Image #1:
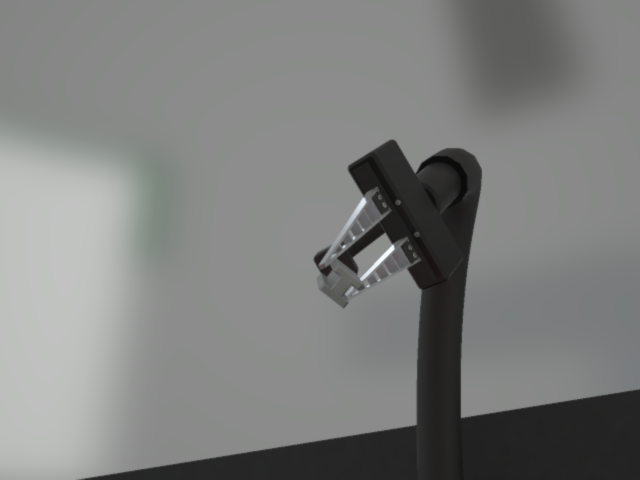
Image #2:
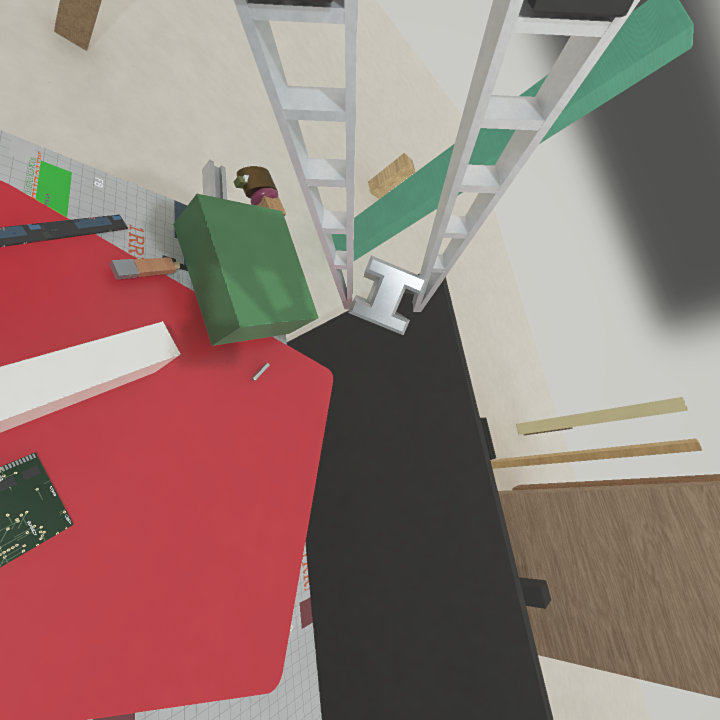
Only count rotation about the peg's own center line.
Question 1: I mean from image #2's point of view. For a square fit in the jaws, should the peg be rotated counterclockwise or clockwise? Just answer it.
counterclockwise

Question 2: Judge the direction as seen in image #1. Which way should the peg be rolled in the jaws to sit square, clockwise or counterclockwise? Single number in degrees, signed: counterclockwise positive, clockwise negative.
-20
